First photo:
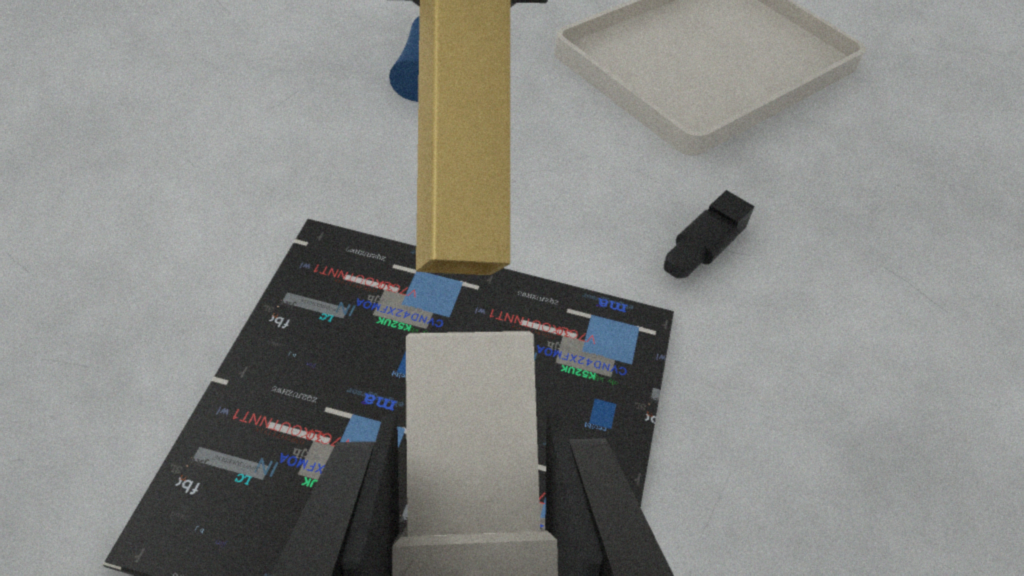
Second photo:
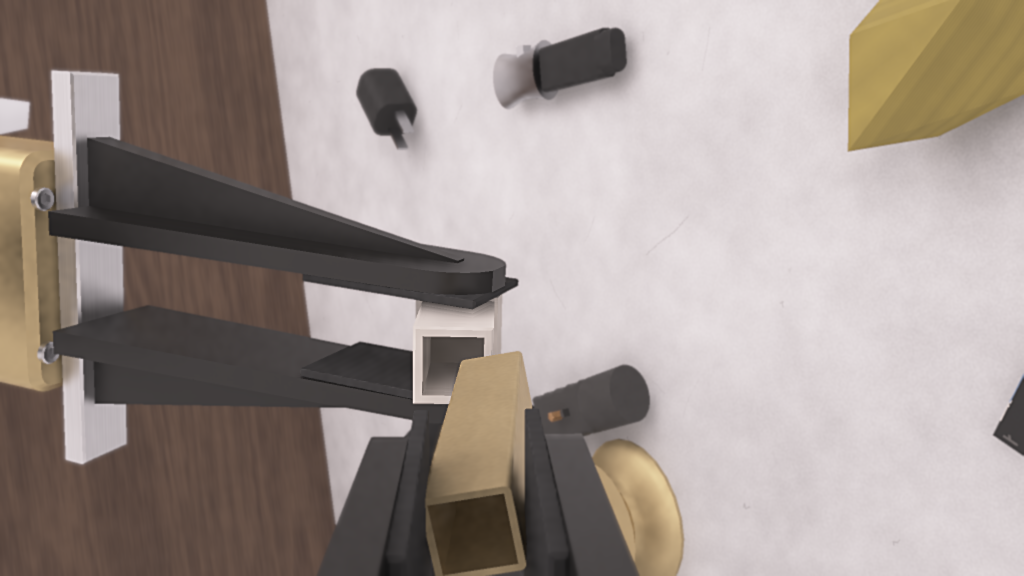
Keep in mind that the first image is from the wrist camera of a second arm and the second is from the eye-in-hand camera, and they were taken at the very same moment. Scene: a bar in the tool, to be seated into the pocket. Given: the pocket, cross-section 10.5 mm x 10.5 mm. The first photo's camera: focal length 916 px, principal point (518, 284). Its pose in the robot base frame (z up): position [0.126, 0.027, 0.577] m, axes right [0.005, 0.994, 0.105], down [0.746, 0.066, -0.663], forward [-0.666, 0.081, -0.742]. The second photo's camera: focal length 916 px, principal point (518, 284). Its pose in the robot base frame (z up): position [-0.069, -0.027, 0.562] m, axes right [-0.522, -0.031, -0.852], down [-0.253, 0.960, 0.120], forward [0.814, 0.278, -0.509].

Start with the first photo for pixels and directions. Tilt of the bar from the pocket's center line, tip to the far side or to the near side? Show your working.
Tip at (462, 267)
30 mm back along its center line: (463, 39)
If it were straight, that would be at (457, 44)
The difference has a component of 5.1 px to the near side
At about 3.48 px/mm, that's 5.1 / 3.48 = 1.5 mm
Its tail end leans asin(1.5 / 30) = 3° that way, so its tip points to the far side
=> far side
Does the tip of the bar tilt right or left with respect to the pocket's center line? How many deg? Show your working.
Tip at (462, 267)
30 mm back along its center line: (463, 39)
If it were straight, that would be at (457, 44)
The difference has a component of 6.3 px right
At about 7.68 px/mm, that's 6.3 / 7.68 = 0.8 mm
Its tail end leans asin(0.8 / 30) = 2° that way, so its tip points left
=> 2° left
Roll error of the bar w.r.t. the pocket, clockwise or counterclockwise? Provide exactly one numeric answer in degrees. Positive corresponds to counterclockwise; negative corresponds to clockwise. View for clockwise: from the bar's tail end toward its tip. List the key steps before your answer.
Across its tip, its midline runs from (422, 265) to (500, 269)
Matched to the pocket, that would run from (421, 267) to (502, 268)
So it's rolled about 12° counterclockwise
=> +12
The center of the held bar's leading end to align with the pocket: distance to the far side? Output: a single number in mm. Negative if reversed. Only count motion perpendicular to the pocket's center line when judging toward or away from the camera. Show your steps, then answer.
The first photo: tip at (462, 267), pocket at (467, 340)
The second photo: tip at (496, 384), pocket at (453, 366)
Let g be the gap along the axis, d the offset away from the first photo's camera, and s the offset to the right in the first photo
s ≈ -0.4 mm
In the first photo it looks 9.1 mm out along the axis: 0.99 g - 0.13 d = 9.1
In the second photo it looks 7.3 mm across the axis (right is positive): 0.99 d + 0.11 s = 7.3
Solving: g = 10.2 mm, d = 7.4 mm
=> -7.4
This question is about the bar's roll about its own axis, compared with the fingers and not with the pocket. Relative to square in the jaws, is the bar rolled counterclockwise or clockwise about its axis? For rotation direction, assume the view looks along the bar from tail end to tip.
counterclockwise
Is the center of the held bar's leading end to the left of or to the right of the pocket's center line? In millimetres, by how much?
0.4 mm left
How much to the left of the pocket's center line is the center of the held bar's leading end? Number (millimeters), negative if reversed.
+0.4
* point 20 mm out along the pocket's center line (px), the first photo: (463, 173)
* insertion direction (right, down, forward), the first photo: [0.03, 0.98, -0.19]
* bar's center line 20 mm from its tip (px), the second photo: (489, 432)
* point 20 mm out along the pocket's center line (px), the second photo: (446, 405)
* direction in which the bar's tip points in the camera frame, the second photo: [0.03, -0.22, 0.97]
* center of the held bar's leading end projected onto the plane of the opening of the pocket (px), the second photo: (496, 366)
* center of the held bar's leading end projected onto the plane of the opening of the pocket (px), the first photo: (463, 348)
